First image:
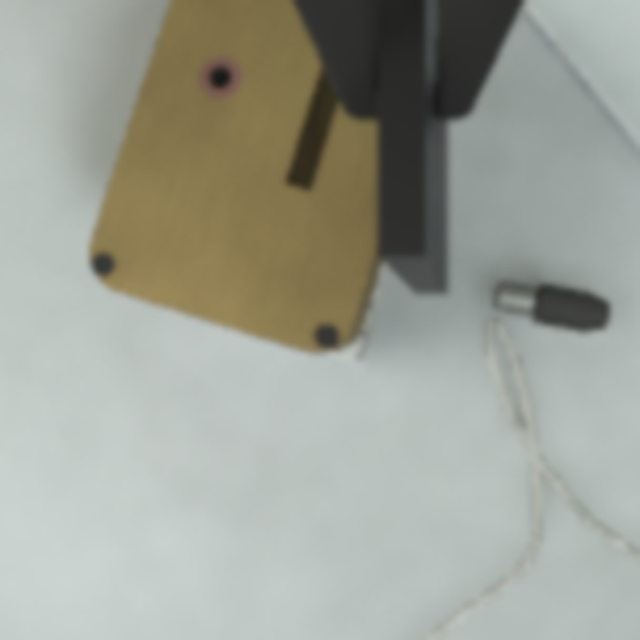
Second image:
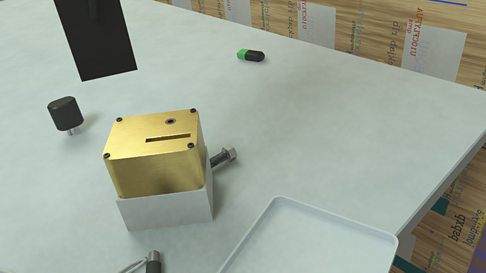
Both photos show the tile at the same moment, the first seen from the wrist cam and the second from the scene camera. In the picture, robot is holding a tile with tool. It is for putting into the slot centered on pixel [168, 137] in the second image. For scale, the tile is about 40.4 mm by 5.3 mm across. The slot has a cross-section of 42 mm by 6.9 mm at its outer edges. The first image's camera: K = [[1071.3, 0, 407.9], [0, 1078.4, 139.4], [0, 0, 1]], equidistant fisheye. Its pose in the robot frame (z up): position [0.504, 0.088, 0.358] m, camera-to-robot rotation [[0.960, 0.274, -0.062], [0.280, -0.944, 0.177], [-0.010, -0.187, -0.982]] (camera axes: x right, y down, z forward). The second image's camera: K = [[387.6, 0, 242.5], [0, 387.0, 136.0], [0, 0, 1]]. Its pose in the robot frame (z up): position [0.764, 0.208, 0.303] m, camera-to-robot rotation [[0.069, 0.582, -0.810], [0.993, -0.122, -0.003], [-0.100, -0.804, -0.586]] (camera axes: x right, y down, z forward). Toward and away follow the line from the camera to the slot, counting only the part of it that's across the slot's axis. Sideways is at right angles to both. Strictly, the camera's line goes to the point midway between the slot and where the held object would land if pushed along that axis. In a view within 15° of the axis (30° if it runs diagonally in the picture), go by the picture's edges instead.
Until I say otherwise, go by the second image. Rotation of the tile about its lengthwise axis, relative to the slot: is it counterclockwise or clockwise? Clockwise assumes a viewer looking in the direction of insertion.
Counterclockwise
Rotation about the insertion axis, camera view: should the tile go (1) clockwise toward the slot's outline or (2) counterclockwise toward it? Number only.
1
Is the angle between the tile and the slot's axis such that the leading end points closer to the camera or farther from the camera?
Closer
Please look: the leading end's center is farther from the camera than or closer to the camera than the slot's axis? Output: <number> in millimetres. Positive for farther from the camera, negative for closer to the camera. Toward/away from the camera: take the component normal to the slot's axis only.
-26.5
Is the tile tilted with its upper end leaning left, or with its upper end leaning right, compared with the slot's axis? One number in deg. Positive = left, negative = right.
-1
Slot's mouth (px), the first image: (322, 106)
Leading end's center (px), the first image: (432, 172)
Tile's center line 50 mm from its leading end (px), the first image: (408, 96)
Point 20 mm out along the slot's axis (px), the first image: (314, 88)
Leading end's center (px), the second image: (110, 74)
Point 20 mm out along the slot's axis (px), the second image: (163, 119)
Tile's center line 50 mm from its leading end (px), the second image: (89, 5)
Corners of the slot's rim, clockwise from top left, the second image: (146, 138), (190, 132), (190, 136), (145, 142)
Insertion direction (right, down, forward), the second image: [0.10, 0.80, 0.59]
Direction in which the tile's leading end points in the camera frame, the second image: [0.10, 0.85, 0.52]
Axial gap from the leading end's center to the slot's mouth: 85.8 mm
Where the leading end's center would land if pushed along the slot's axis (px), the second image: (139, 163)
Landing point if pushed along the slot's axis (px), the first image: (428, 227)
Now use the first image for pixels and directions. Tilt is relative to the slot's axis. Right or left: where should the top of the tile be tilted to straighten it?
right
